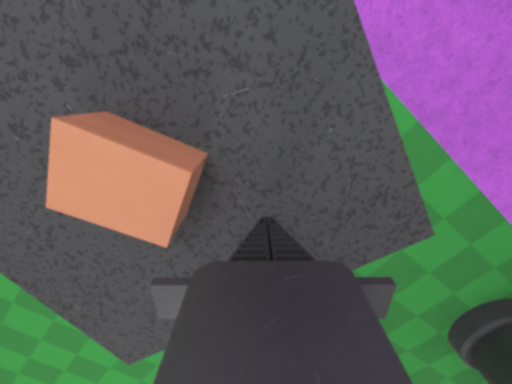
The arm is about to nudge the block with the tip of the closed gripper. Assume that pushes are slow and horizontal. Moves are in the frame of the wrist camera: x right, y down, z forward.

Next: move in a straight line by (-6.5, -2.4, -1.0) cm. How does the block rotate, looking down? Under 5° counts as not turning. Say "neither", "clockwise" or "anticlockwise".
neither

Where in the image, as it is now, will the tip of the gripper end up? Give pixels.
(178, 193)

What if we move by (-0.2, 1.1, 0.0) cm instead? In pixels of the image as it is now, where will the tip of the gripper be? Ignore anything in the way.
(263, 238)

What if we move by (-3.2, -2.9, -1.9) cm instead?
(222, 186)
